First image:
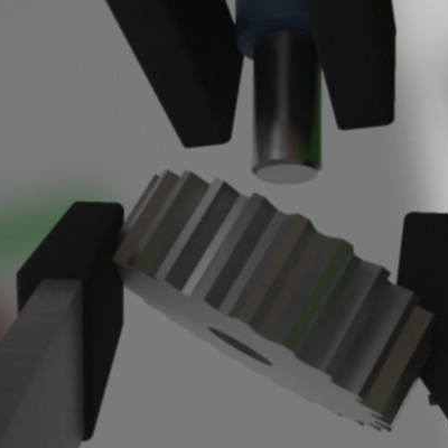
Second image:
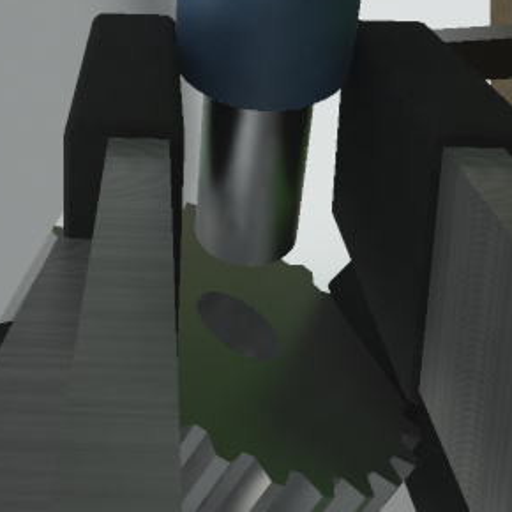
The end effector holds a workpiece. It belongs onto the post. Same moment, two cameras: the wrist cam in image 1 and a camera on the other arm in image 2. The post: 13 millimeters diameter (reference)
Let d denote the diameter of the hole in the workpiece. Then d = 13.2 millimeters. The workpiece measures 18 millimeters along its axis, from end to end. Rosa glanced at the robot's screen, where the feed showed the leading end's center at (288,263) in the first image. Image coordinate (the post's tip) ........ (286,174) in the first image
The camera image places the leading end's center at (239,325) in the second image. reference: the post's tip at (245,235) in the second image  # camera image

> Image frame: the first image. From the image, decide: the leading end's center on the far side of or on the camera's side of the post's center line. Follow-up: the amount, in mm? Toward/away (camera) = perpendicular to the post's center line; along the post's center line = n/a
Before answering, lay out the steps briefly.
The first image: leading end at (288,263), post at (286,174)
The second image: leading end at (239,325), post at (245,235)
Let g be the gap along the axis, d the offset away from the first image's camera, and s the offset to the right in the first image
s ≈ 0.4 mm
In the first image it looks 15.8 mm out along the axis: 0.95 g + 0.32 d = 15.8
In the second image it looks 12.2 mm out along the axis: 0.75 g - 0.62 d - 0.24 s = 12.2
Solving: g = 16.6 mm, d = 0.2 mm
Answer: far side, 0.2 mm
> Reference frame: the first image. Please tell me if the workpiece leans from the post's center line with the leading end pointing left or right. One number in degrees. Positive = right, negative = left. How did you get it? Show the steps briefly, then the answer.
Leading end at (288,263)
10 mm back along its center line: (261,310)
If it were straight, that would be at (288,318)
The difference has a component of 27.3 px left
At about 5.67 px/mm, that's 27.3 / 5.67 = 4.8 mm
Its back end leans asin(4.8 / 10) = 29° that way, so its leading end points right
Answer: 29
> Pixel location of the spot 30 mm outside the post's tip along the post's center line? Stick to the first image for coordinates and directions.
(286,337)
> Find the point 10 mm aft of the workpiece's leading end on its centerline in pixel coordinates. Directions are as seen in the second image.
(203,377)
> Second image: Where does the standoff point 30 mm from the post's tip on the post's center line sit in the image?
(230,392)
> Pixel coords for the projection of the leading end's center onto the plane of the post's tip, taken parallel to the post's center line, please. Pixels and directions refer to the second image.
(248,234)
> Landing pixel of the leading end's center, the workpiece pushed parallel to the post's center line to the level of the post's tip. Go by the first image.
(288,175)
